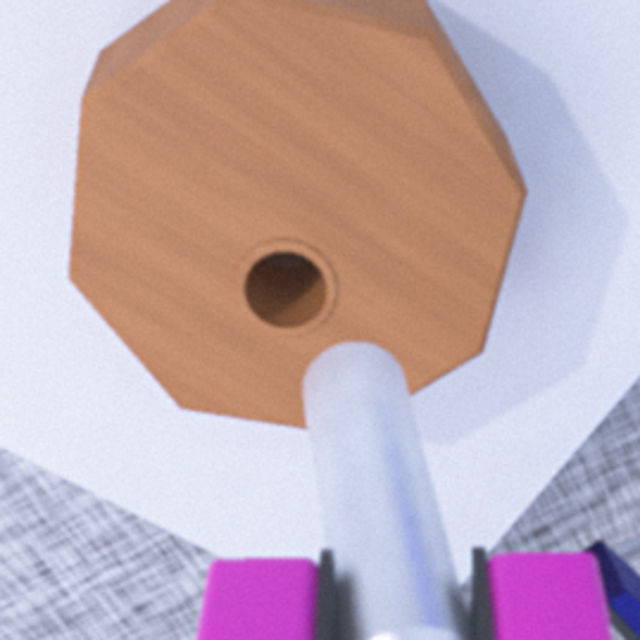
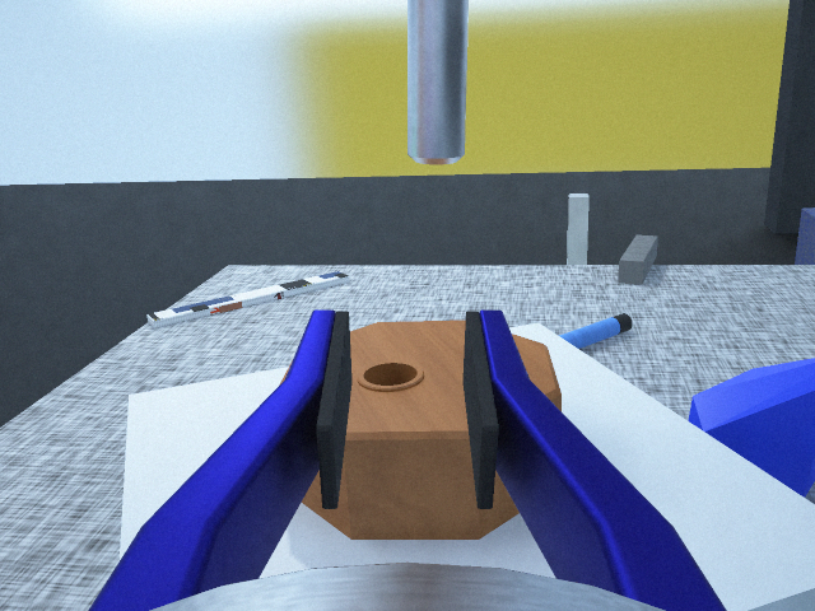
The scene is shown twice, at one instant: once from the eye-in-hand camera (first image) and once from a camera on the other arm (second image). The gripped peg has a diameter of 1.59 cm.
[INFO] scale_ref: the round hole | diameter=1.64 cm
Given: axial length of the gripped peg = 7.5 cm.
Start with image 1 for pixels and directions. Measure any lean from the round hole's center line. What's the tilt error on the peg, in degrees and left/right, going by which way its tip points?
3° left
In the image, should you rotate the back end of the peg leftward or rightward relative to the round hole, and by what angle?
Leftward, 3°
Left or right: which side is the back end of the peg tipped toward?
Right
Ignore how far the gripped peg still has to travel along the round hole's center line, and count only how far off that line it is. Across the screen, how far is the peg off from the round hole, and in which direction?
11.1 mm to the right
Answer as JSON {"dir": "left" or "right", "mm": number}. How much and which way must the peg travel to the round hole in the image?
{"dir": "left", "mm": 11.1}
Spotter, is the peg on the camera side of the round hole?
Yes
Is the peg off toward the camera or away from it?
toward
